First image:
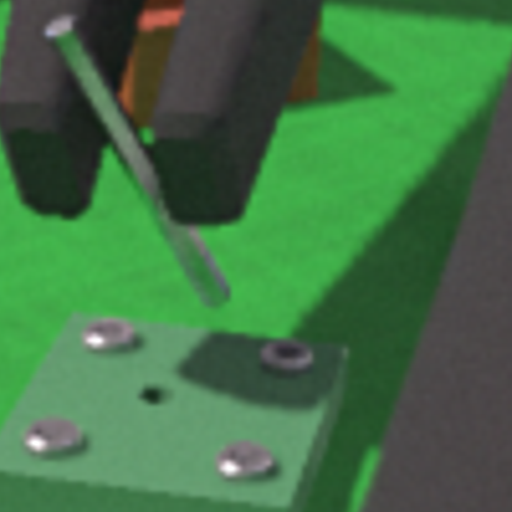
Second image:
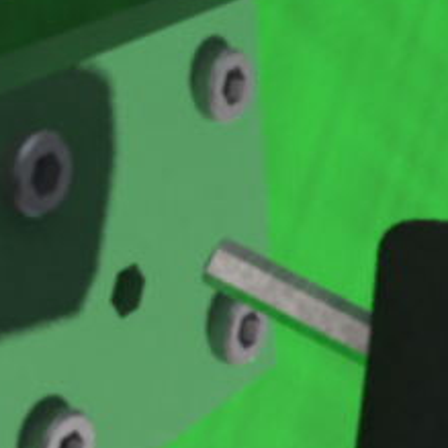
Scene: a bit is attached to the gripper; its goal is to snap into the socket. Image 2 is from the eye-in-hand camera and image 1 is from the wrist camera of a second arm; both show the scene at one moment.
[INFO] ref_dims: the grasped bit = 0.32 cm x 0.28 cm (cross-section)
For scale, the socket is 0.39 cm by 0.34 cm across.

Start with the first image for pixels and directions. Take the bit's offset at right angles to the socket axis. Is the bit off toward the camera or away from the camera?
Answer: away from the camera

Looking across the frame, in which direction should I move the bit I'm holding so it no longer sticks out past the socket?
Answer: To the left.

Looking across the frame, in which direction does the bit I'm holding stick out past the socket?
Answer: To the right.

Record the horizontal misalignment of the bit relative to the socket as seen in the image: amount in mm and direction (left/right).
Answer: 5.8 mm right

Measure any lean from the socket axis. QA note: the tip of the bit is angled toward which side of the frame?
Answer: Right

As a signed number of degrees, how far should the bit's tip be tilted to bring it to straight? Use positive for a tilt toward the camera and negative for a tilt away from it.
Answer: +8°
